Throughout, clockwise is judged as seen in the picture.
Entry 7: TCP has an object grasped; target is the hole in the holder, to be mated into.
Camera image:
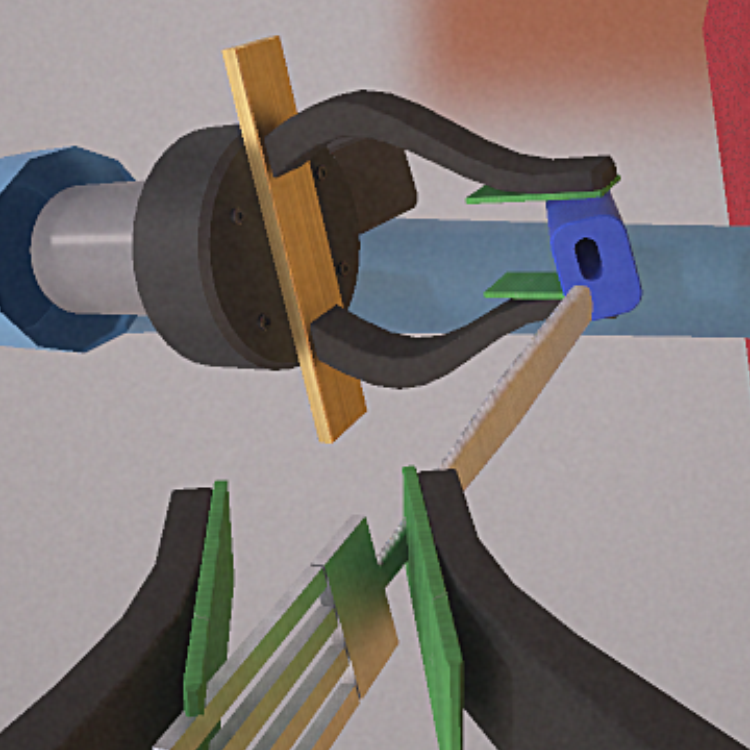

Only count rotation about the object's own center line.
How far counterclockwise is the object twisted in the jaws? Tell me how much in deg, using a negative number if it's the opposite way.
14
